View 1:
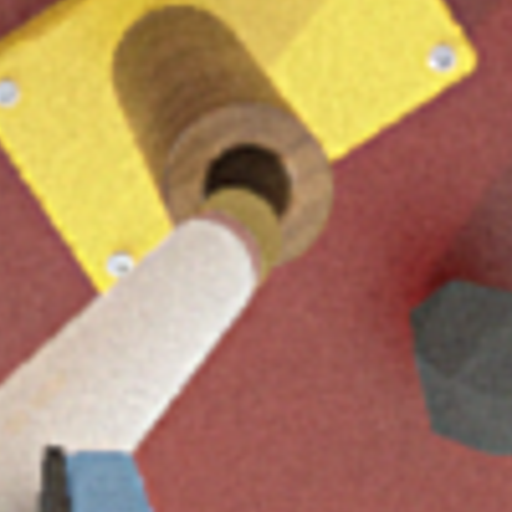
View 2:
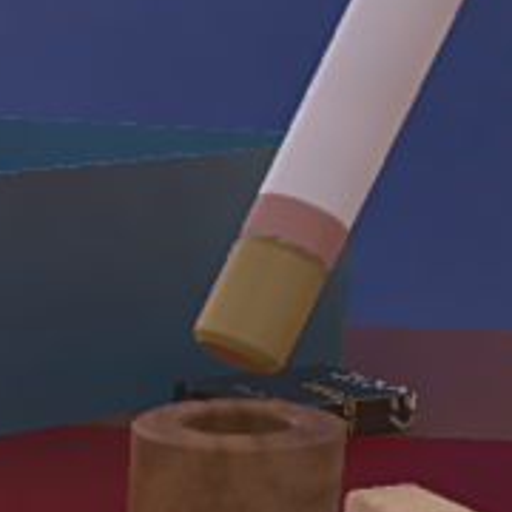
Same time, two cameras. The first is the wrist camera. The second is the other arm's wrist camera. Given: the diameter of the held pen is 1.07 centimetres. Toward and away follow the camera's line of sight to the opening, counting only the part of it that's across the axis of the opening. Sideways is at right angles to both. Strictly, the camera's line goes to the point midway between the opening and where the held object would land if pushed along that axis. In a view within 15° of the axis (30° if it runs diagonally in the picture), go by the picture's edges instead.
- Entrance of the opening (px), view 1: (248, 189)
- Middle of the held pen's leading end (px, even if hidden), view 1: (241, 231)
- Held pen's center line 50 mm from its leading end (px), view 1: (113, 369)
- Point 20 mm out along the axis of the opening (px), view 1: (295, 267)
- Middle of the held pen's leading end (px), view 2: (233, 357)
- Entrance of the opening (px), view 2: (237, 421)
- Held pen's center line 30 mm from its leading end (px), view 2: (358, 100)
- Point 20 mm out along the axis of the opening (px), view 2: (251, 234)
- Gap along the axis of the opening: 6.3 mm
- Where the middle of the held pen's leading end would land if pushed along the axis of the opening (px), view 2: (229, 414)
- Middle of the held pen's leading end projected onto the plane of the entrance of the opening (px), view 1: (228, 207)
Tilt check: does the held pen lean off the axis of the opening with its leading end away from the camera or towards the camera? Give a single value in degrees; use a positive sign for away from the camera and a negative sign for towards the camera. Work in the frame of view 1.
24.2
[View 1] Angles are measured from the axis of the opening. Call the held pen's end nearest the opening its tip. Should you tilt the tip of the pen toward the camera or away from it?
toward
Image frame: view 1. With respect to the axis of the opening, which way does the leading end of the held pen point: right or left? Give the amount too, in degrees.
Right, 19.3°
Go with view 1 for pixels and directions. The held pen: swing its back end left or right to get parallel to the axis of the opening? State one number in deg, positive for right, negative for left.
19.3
